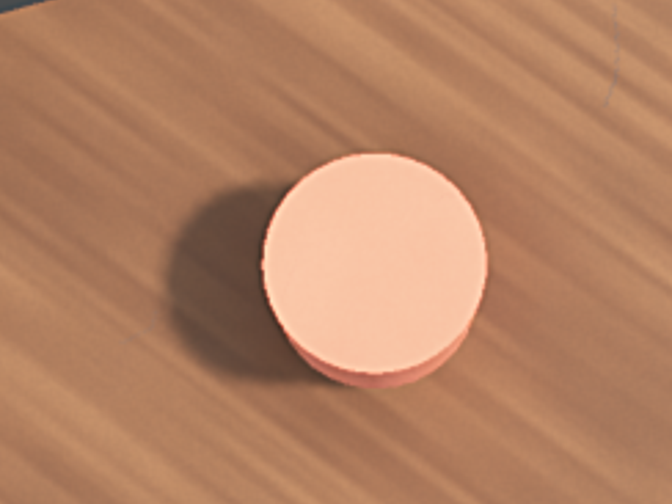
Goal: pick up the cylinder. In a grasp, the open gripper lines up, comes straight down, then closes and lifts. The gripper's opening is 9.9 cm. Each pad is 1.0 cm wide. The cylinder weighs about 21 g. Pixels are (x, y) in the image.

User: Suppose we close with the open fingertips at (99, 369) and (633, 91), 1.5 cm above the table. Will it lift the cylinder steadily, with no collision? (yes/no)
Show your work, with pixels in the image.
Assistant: Way in: clear.
The fingers overlap it by 0.9 cm from their tips.
Width at the pads: 3.4 cm
Once gripped, the pads press on it about 10° from head-on.
Weight: about 21 g
Center of mass: (375, 275), 0.7 cm horizontally from the middle of where it's gripped
The pads can hold that.
Answer: yes
